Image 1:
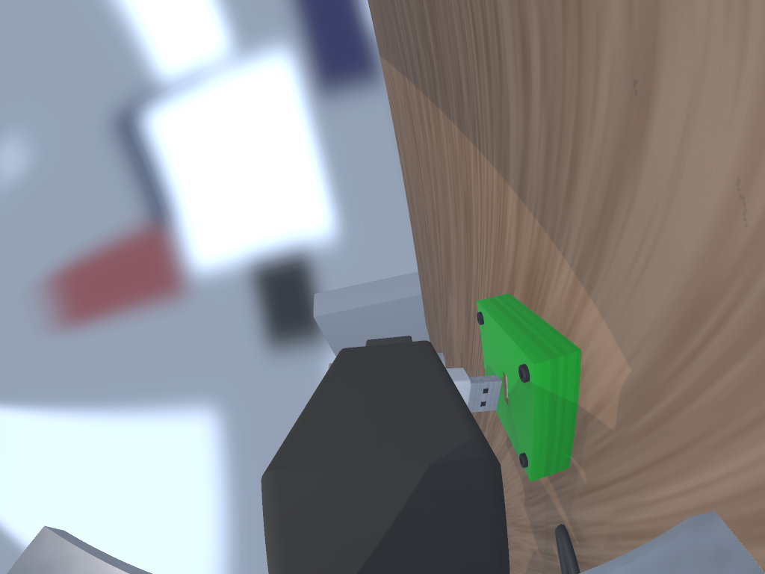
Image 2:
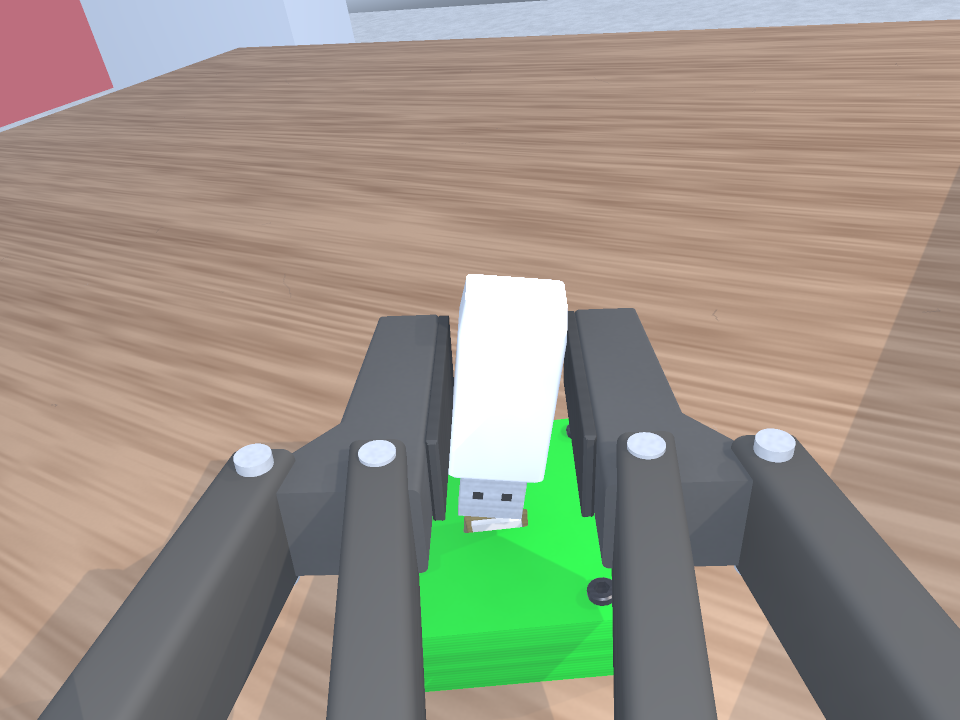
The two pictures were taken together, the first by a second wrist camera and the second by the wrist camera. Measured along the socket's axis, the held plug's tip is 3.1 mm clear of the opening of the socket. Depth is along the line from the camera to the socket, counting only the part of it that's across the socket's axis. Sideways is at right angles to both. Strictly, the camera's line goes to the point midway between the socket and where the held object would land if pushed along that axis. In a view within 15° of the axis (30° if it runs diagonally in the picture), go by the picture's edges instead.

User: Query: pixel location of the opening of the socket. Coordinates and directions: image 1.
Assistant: (505, 388)
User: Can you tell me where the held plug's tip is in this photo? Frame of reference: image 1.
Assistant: (497, 392)
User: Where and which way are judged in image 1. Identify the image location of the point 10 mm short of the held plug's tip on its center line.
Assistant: (470, 394)
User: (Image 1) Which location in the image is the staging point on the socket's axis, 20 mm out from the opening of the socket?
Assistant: (450, 402)
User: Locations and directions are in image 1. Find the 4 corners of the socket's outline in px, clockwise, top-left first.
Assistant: (502, 370), (507, 377), (508, 406), (504, 399)
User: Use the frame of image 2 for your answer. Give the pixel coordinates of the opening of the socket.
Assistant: (495, 520)
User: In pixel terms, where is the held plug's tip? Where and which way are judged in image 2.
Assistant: (489, 509)
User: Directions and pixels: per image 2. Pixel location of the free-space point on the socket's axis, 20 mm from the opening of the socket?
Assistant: (479, 438)
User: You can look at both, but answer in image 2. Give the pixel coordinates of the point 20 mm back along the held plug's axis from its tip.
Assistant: (499, 428)
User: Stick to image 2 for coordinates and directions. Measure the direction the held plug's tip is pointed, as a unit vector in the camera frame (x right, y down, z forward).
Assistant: [-0.08, 0.81, 0.58]
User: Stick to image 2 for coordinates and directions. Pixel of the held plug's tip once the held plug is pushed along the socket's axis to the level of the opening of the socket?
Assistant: (492, 521)
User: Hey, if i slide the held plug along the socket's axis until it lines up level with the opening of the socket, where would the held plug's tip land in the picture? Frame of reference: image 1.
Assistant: (505, 390)
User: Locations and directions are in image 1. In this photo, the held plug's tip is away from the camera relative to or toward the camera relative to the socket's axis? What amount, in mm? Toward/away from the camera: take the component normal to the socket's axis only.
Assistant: 0 mm
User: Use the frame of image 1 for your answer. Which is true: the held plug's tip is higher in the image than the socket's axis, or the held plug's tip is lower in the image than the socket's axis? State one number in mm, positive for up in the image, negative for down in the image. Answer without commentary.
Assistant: -1
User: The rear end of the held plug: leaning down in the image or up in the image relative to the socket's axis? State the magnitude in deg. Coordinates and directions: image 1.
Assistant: 9 degrees up
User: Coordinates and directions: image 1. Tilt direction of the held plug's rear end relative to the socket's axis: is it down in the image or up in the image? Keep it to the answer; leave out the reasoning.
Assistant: Up
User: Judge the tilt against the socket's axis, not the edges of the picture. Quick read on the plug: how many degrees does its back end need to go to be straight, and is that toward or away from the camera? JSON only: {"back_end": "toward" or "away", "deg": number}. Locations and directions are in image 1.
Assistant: {"back_end": "away", "deg": 11}
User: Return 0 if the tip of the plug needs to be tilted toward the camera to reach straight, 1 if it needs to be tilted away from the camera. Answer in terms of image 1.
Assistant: 0
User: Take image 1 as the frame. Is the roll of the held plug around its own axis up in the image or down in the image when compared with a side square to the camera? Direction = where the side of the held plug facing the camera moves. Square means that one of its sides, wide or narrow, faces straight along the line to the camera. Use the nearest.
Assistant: Down
